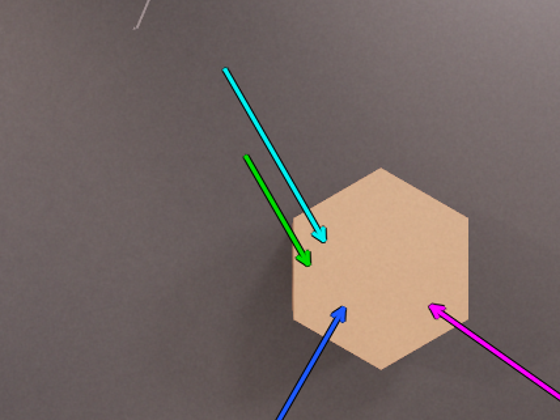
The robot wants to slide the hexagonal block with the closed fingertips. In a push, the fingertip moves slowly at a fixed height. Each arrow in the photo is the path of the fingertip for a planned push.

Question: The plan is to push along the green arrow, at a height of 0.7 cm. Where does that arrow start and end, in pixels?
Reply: From (246, 156) to (308, 263)

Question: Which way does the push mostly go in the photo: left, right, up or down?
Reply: down

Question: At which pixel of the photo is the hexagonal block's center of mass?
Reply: (372, 267)

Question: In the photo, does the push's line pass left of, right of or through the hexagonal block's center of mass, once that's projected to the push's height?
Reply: Left of it

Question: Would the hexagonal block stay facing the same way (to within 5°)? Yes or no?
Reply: No
